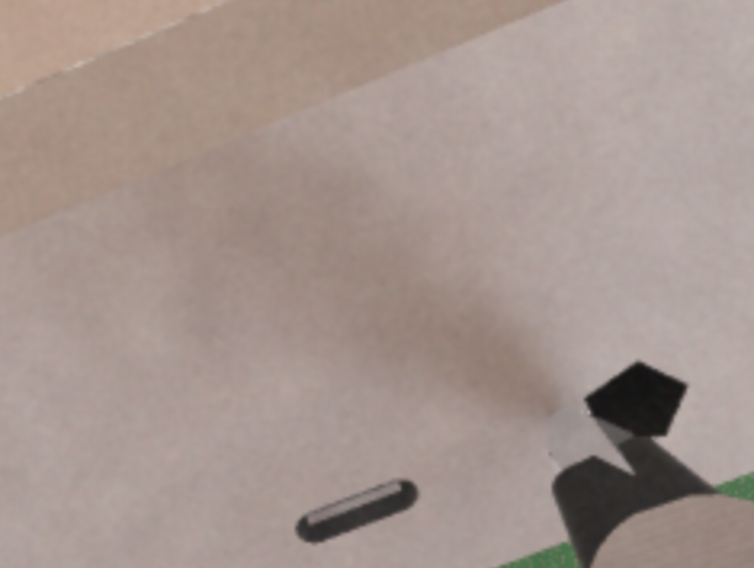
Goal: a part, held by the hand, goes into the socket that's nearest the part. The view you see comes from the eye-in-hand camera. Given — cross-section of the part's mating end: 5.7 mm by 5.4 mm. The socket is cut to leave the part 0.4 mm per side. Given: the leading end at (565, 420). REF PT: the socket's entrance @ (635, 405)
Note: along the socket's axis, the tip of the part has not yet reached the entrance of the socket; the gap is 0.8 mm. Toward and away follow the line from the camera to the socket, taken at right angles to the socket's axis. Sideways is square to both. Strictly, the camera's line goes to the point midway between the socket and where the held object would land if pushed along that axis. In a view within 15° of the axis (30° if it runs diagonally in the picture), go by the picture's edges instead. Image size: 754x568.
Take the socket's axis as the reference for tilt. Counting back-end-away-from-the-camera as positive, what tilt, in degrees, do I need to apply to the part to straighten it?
-4 degrees

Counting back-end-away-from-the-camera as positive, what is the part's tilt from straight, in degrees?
4 degrees

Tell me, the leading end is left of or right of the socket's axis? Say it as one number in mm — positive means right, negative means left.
-4.4

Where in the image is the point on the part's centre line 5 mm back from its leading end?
(601, 470)

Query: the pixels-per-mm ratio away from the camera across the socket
11.8

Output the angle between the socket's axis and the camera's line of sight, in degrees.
43°

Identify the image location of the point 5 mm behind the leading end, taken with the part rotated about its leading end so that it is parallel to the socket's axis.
(592, 470)

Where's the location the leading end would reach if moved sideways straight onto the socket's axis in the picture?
(640, 412)

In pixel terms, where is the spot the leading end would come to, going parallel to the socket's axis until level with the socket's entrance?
(561, 413)

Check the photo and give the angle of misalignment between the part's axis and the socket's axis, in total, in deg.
7°
